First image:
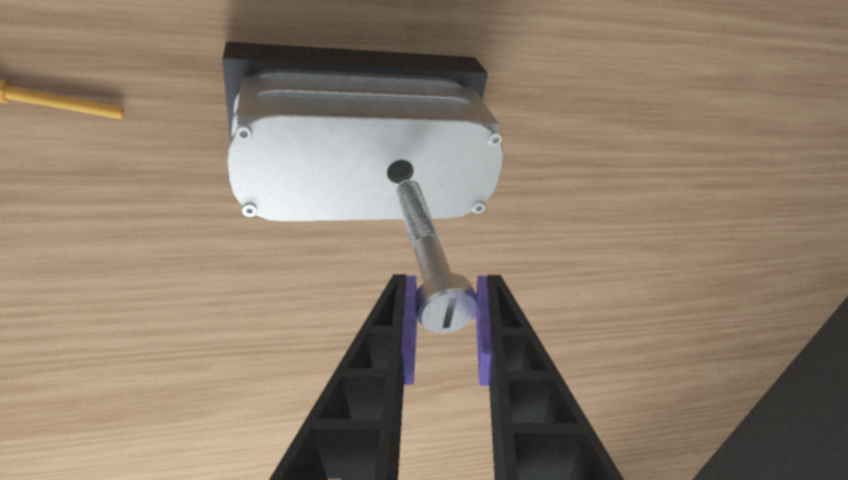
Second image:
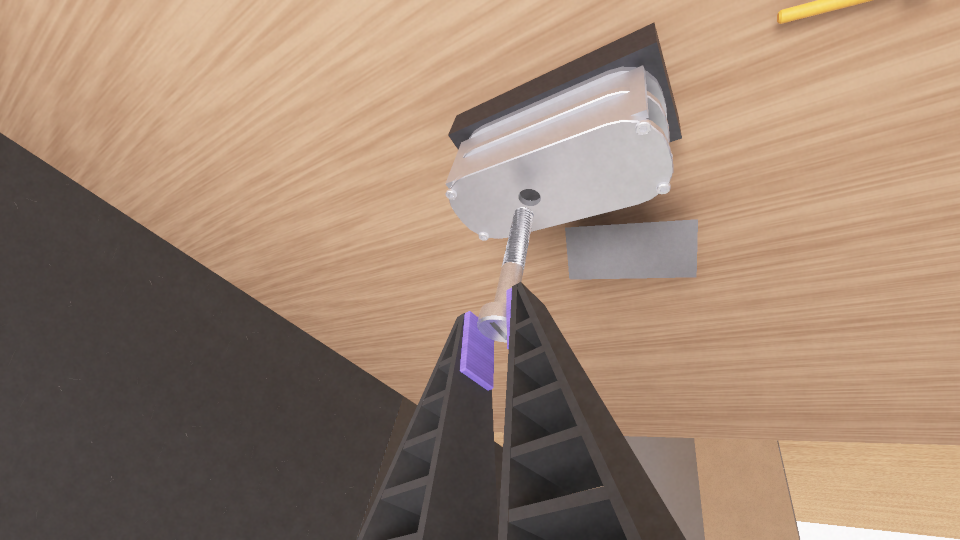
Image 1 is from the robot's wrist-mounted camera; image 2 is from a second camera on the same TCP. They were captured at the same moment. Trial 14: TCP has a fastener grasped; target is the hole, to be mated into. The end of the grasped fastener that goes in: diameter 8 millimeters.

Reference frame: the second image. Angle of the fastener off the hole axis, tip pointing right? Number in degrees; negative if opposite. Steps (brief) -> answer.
Tip at [523, 214]
50 mm back along its center line: [501, 322]
If it were straight, that would be at [502, 322]
The difference has a component of 0.4 px left
At about 3.14 px/mm, that's 0.4 / 3.14 = 0.1 mm
Its rear end leans asin(0.1 / 50) = 0° that way
Answer: 0
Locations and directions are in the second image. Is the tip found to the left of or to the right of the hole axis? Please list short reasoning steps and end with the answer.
Tip at [523, 214], hole at [529, 197]
Gap along the axis ≈ 9.9 mm
Pushed straight in, it lands at [527, 197]
Its miss has a component of 2.3 px left
Scale that way ≈ 2.47 px/mm
Offset = 2.3 / 2.47 = 0.9 mm
Answer: Left
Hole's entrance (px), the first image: [400, 171]
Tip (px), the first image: [408, 189]
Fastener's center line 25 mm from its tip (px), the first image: [424, 239]
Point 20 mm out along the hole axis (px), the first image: [412, 206]
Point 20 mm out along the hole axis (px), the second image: [522, 233]
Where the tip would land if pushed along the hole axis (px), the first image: [402, 173]
